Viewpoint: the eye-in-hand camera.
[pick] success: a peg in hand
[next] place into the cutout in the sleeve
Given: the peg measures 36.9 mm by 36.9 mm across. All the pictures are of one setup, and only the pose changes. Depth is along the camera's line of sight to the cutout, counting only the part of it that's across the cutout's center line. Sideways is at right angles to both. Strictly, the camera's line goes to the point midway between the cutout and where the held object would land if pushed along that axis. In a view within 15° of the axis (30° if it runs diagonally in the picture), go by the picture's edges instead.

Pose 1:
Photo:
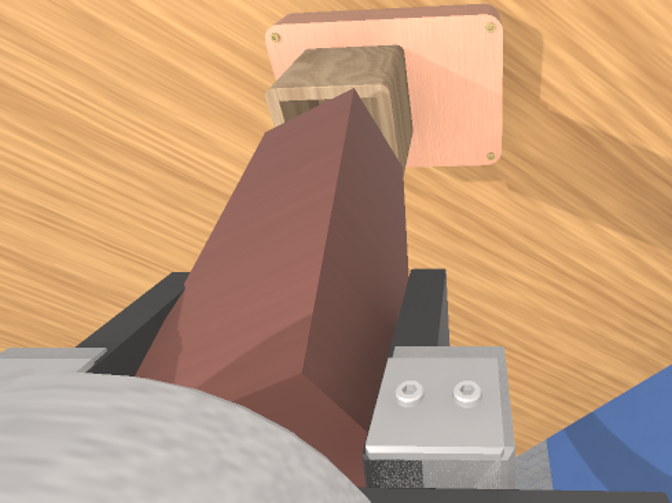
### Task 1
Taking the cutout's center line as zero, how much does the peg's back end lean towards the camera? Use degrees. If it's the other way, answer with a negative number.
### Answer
6

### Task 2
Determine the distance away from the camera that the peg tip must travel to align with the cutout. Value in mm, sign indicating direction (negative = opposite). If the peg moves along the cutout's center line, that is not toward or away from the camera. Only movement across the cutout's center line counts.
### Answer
2.7

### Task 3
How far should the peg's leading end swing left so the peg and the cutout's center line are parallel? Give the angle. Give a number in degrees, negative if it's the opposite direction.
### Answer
-6

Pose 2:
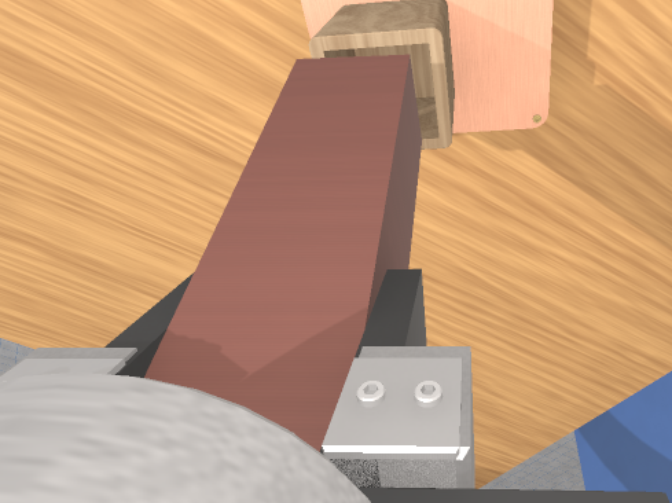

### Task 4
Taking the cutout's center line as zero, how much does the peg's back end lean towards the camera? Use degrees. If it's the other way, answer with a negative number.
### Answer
-11

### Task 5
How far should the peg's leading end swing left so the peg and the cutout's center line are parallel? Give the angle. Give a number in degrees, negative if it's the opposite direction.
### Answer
-6

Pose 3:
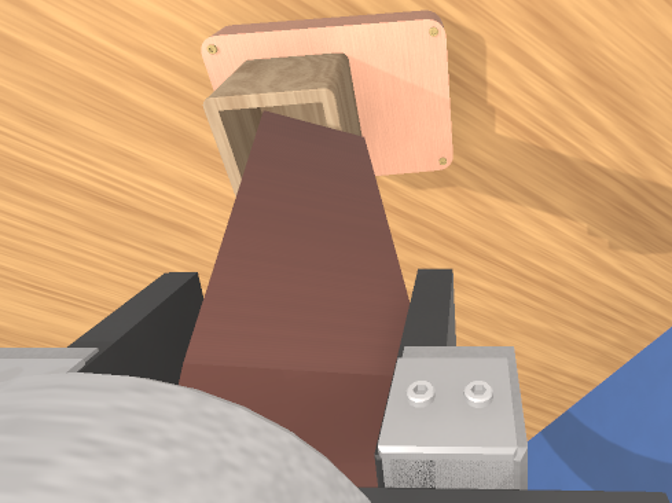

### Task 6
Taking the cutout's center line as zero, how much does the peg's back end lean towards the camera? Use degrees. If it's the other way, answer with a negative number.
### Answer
9

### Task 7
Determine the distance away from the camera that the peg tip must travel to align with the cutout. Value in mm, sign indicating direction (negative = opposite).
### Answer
-0.2

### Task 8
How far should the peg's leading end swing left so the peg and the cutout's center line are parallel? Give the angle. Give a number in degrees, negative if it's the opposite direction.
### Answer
-7

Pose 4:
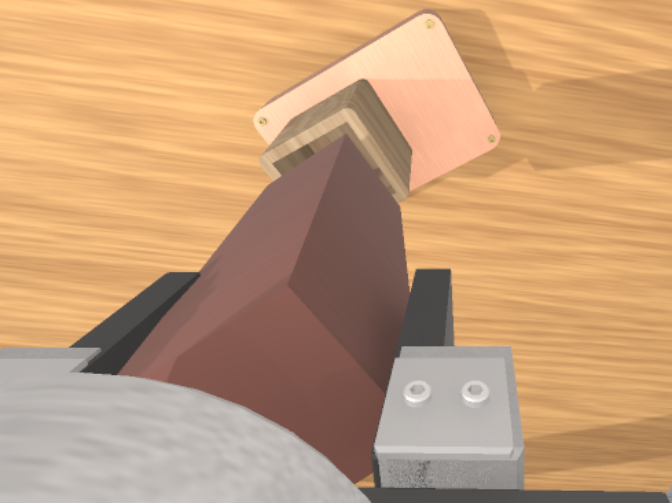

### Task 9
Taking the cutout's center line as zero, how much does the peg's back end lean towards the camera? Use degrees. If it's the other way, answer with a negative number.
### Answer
11

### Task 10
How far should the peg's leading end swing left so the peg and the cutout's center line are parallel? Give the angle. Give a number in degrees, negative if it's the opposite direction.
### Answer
-1

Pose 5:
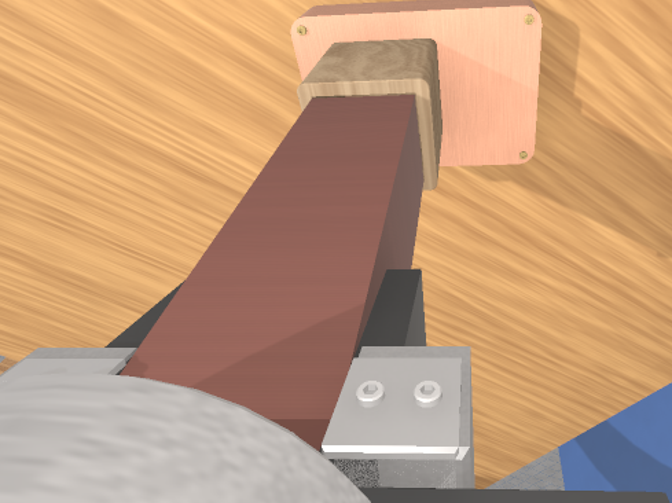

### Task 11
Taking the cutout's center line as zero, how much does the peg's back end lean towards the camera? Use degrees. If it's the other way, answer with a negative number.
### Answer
0

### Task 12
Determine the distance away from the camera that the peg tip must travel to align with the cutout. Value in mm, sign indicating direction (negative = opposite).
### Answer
0.0

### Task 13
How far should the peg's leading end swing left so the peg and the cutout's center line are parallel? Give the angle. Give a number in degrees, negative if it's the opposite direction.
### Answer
0

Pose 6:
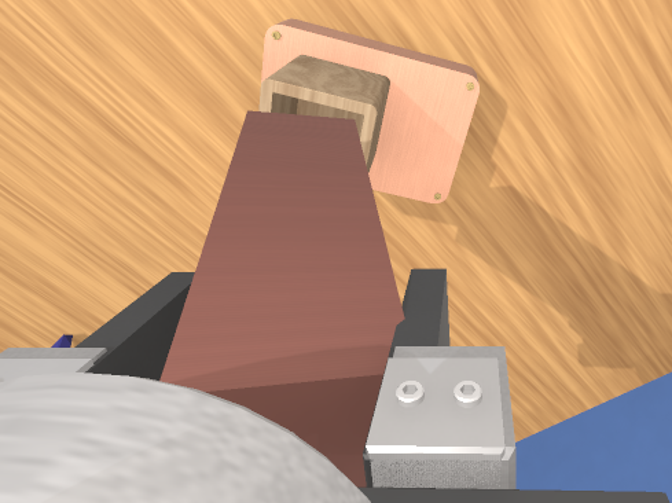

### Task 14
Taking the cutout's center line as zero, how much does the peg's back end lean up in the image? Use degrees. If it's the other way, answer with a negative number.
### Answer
-2

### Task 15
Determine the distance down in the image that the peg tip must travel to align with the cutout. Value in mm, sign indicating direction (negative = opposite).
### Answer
2.8

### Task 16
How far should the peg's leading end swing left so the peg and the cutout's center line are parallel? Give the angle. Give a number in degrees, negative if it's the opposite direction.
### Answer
-16

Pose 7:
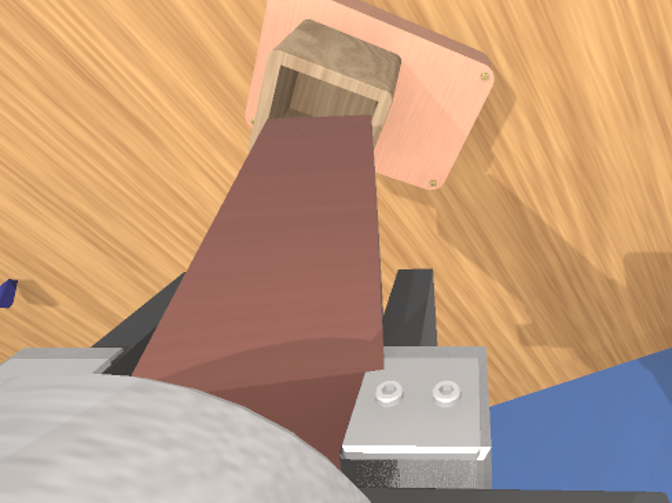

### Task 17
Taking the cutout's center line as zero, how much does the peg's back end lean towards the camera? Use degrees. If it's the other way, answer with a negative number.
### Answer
8

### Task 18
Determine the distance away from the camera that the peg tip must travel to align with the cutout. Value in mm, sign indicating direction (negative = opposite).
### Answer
-6.4

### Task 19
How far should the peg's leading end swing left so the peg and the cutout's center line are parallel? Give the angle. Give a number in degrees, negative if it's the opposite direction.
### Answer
-5

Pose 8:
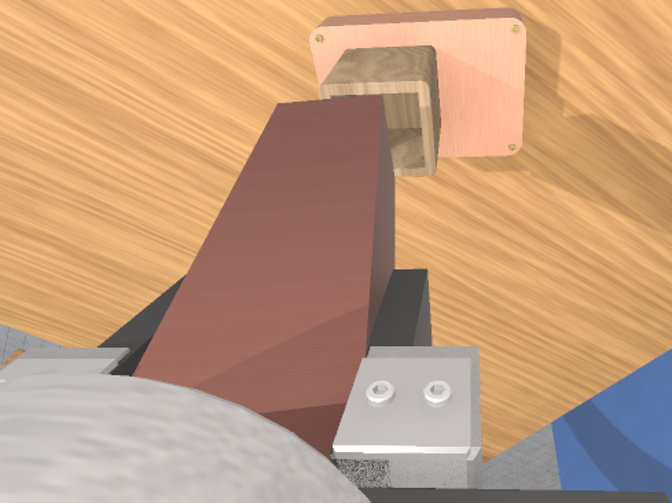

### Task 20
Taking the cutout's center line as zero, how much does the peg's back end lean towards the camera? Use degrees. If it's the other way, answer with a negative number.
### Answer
4

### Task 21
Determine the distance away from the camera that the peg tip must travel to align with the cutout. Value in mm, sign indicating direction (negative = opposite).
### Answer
6.5

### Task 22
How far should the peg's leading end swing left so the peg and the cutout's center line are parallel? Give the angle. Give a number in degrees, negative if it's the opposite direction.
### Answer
-7
